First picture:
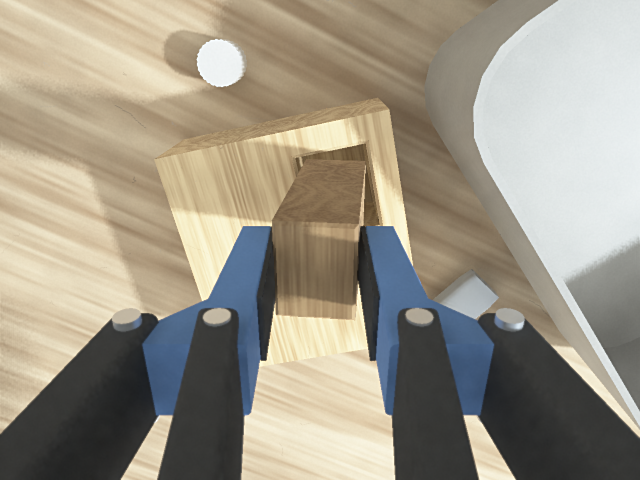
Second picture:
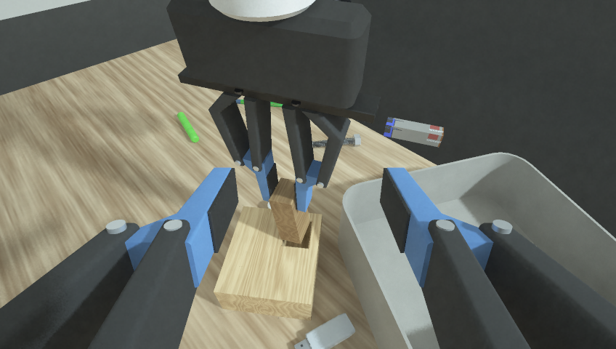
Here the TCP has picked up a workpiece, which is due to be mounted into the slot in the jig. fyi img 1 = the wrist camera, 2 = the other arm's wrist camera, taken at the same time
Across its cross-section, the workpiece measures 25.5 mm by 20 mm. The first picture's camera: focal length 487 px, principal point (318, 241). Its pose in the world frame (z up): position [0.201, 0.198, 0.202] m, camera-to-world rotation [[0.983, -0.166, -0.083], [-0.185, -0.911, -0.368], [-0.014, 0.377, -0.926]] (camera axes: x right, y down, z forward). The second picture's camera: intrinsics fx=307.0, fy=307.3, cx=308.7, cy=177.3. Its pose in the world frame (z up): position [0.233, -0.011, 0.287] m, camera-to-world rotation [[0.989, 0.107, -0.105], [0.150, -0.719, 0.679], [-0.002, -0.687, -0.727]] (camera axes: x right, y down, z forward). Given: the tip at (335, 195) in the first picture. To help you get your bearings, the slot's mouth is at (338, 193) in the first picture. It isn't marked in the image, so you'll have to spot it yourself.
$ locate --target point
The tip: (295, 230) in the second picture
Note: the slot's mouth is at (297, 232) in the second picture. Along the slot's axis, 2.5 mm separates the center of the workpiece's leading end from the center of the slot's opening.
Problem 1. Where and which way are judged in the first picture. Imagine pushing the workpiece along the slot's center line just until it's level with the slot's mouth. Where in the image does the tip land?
(335, 193)
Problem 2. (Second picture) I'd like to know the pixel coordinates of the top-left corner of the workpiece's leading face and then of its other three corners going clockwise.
(291, 219), (308, 222), (300, 243), (282, 239)
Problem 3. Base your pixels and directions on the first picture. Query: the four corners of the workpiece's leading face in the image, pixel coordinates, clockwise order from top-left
(309, 161), (363, 162), (360, 228), (309, 226)
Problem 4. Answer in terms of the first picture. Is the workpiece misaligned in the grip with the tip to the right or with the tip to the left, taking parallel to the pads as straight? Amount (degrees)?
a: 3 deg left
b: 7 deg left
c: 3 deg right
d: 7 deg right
d
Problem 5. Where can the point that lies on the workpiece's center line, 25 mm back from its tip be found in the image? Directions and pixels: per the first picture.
(328, 221)
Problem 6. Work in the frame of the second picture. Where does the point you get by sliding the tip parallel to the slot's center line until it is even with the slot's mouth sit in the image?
(295, 232)
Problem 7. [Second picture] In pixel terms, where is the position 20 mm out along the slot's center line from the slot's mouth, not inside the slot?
(296, 220)
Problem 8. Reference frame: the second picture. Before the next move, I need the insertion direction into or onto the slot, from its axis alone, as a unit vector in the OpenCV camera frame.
[0.00, 0.69, 0.73]
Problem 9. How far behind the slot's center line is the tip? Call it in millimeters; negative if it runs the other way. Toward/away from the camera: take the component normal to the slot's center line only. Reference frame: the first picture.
0.1
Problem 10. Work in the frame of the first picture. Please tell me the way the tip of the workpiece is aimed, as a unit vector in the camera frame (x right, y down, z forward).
[0.12, -0.40, 0.91]
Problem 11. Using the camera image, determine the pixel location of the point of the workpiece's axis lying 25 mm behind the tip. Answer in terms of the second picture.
(291, 215)
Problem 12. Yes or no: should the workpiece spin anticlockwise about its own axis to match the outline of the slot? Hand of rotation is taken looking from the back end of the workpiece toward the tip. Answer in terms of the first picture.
yes
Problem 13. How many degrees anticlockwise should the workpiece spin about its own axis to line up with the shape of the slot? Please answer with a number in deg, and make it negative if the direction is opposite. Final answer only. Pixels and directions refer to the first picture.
12
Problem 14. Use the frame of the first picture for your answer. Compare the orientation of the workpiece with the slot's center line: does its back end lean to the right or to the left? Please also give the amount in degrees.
6 deg left
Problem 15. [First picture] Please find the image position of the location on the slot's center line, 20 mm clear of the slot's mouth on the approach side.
(340, 211)
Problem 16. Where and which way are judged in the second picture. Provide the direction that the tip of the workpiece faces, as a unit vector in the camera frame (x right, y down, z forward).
[0.11, 0.69, 0.72]
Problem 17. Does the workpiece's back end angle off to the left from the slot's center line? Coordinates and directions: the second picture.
yes
